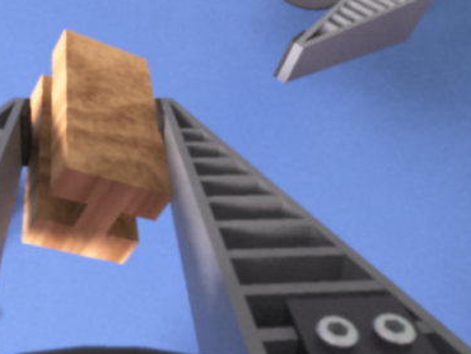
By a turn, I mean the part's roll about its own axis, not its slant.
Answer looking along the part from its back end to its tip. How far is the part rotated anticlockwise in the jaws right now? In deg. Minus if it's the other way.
-24.8
